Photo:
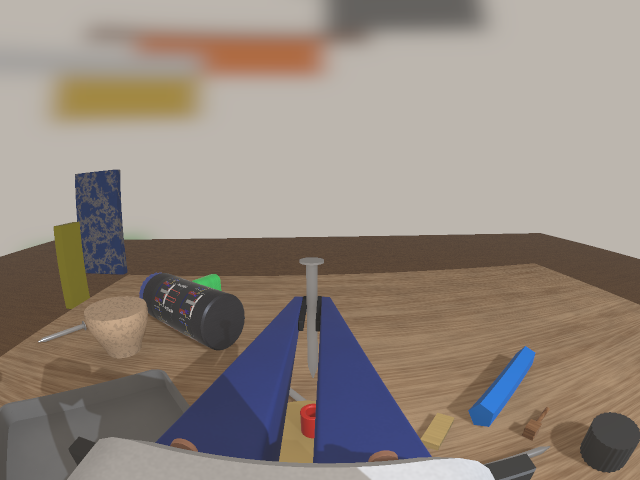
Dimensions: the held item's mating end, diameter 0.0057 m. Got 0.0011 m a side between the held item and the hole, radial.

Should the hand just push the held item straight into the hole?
Not yet. Move the held item 27.6 mm towards the camera. Then push it straight in.
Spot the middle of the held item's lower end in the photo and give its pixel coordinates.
[313, 377]
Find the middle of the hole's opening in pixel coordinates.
[313, 411]
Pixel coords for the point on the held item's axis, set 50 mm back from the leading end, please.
[312, 298]
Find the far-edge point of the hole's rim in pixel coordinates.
[313, 406]
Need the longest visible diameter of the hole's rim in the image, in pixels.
16 px
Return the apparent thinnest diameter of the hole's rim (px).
10 px
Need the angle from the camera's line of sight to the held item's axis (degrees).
55 degrees
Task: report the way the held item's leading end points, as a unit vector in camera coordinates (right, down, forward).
[0.00, 0.99, 0.16]
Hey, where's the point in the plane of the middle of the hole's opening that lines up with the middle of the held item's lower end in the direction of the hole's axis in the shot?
[313, 381]
